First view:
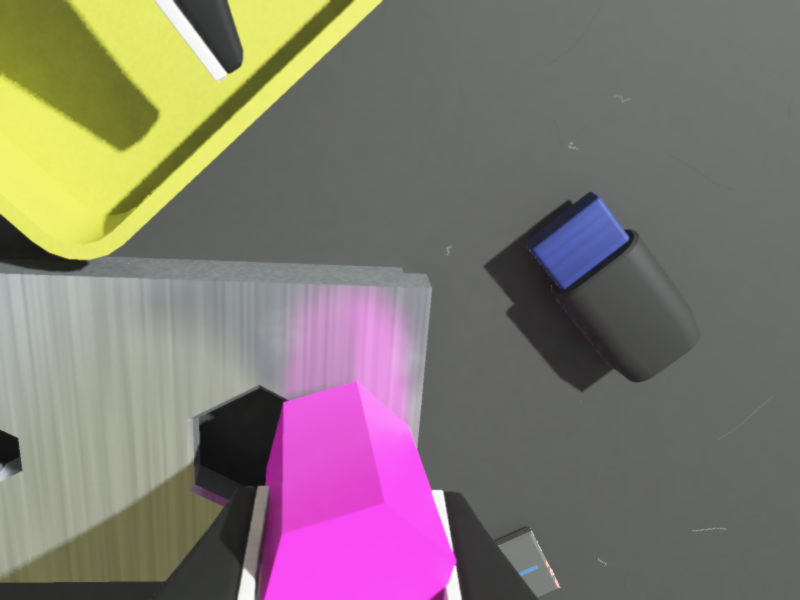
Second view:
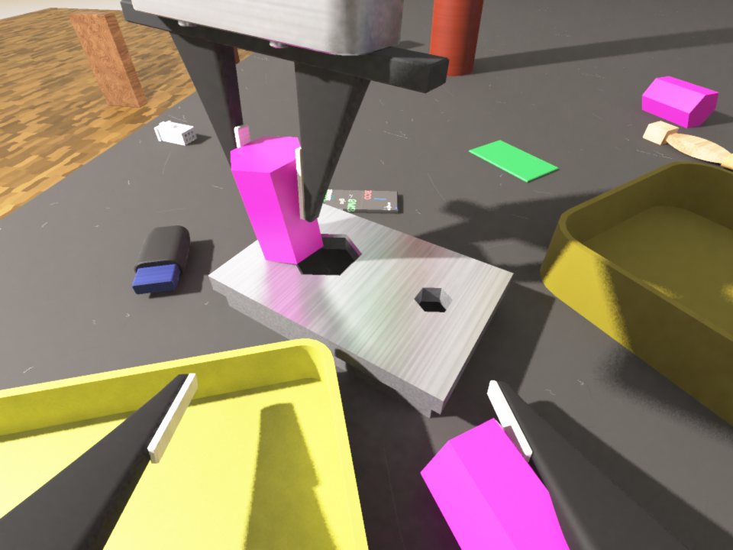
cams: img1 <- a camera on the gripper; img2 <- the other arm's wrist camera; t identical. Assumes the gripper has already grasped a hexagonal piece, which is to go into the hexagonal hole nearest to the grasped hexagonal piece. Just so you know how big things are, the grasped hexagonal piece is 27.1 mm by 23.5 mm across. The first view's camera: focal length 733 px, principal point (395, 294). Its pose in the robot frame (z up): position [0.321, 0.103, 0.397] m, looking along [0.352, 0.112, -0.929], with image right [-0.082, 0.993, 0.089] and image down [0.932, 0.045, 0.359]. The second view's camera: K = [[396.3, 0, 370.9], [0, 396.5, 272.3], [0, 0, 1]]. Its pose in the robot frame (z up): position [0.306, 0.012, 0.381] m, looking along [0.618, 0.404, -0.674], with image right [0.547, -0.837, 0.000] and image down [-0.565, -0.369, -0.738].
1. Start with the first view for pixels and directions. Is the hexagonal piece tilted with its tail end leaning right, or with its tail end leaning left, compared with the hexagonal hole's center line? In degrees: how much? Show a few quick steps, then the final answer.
Leading end at (338, 447)
30 mm back along its center line: (351, 546)
If it were straight, that would be at (341, 561)
The difference has a component of 9.0 px right
At about 6.88 px/mm, that's 9.0 / 6.88 = 1.3 mm
Its tail end leans asin(1.3 / 30) = 2° that way, so its leading end points left
=> right, 2°
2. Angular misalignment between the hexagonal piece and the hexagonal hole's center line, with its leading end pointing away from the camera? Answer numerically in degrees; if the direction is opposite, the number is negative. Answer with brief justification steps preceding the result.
If it were straight, the hexagonal piece would be seen about 33° from end-on
It's seen about 28° from end-on
Its tail end leans 33 - 28 = 5° towards the camera, so its leading end points away from the camera
=> 5
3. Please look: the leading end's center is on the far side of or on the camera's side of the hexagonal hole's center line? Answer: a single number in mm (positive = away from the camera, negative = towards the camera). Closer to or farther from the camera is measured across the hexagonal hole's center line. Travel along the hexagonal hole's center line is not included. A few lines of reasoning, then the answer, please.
The first view: leading end at (338, 447), hexagonal hole at (258, 456)
The second view: leading end at (292, 242), hexagonal hole at (325, 253)
Let g be the gap along the axis, d the offset away from the first view's camera, and s the offset to the right in the first view
s ≈ 14.3 mm
In the first view it looks -3.1 mm out along the axis: 0.55 g + 0.83 d - 0.08 s = -3.1
In the second view it looks 5.7 mm out along the axis: 0.77 g + 0.47 d + 0.43 s = 5.7
Solving: g = 1.4 mm, d = -3.3 mm
=> -3.3
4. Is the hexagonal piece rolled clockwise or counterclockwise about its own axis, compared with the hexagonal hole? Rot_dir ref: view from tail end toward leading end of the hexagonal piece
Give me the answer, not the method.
clockwise
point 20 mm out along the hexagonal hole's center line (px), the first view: (248, 527)
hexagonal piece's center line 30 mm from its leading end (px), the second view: (273, 178)
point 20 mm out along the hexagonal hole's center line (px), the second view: (321, 211)
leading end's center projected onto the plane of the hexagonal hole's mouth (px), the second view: (293, 245)
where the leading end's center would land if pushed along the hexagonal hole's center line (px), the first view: (337, 443)
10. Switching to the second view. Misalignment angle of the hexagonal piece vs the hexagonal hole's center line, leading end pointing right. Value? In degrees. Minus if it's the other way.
5
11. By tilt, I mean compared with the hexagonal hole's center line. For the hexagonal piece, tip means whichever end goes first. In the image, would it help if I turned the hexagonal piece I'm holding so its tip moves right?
No
